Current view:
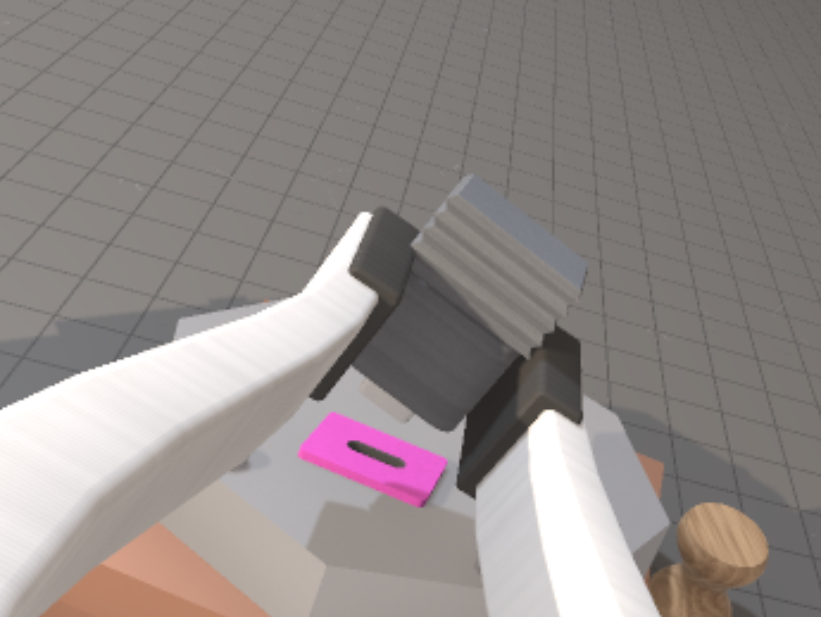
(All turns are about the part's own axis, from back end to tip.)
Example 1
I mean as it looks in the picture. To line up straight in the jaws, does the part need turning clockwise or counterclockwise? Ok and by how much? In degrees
8 degrees counterclockwise
